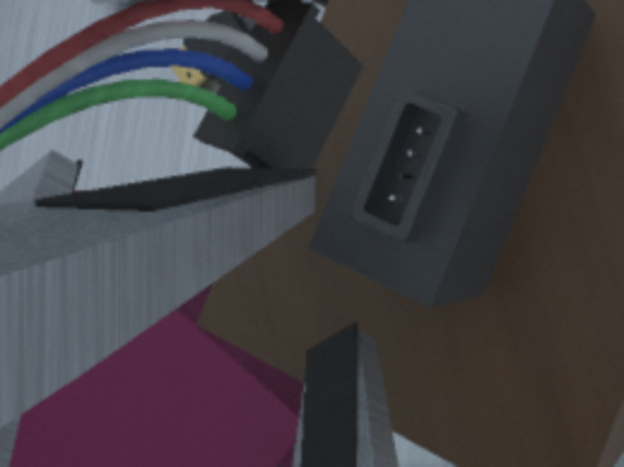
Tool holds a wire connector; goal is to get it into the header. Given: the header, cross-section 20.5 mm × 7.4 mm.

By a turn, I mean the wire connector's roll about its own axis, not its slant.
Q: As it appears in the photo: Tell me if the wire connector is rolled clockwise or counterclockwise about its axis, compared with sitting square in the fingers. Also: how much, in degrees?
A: 14° clockwise
